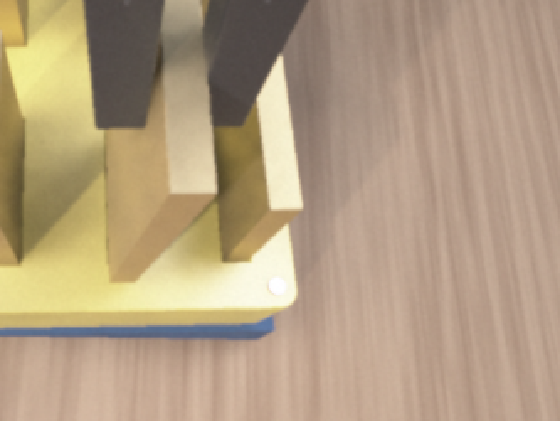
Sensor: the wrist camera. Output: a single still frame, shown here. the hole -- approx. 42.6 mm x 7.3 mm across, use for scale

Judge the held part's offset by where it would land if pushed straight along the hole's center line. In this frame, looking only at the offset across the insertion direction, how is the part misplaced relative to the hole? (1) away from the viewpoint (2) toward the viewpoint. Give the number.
2

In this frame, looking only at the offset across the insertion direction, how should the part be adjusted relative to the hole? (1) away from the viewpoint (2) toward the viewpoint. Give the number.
1

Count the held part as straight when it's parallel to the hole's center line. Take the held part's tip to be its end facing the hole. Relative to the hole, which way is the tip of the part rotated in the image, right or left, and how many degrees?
Left, 4 degrees

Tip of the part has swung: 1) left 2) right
1

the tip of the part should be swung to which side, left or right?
right
